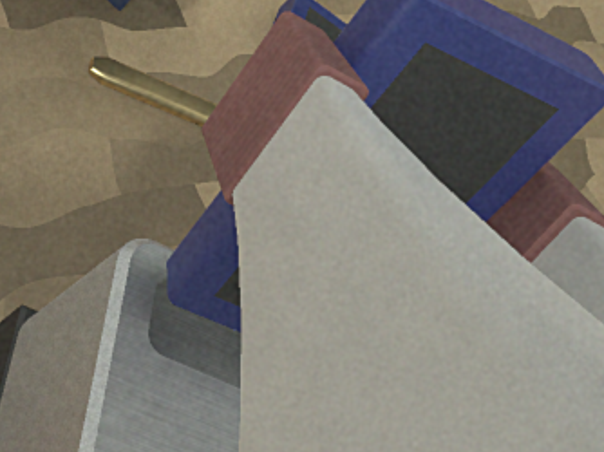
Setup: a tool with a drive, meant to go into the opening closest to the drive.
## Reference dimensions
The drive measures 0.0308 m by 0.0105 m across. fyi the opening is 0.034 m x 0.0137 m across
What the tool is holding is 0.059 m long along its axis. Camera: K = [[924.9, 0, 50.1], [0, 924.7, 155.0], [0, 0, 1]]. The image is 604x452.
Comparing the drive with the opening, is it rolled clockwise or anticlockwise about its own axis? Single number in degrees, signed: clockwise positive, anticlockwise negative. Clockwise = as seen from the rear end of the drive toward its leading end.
1
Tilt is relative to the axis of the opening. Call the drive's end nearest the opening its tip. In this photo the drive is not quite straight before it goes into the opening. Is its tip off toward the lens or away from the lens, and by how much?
Toward the lens, 11°
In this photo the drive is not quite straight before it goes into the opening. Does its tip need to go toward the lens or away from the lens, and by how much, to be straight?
Away from the lens, 11°
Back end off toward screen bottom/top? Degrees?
Toward screen top, 16°
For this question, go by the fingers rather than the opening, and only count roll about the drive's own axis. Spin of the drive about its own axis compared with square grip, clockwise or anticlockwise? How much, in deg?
clockwise, 1 degree
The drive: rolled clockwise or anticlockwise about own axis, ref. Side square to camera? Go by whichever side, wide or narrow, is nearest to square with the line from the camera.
anticlockwise
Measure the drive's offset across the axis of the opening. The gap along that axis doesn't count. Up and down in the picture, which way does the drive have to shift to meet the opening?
Down
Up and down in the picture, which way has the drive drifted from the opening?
Up
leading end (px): (250, 315)
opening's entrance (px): (241, 347)
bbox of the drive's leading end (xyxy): [167, 260, 334, 370]
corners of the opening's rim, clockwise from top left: (158, 271), (327, 347), (324, 424), (145, 348)
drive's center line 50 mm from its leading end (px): (461, 76)
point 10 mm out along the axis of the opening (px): (279, 328)
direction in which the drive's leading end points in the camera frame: [-0.43, 0.71, 0.56]
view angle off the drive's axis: 56 degrees
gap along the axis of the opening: 5 mm
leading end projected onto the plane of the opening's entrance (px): (232, 324)
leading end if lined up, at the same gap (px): (259, 339)
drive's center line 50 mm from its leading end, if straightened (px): (504, 179)
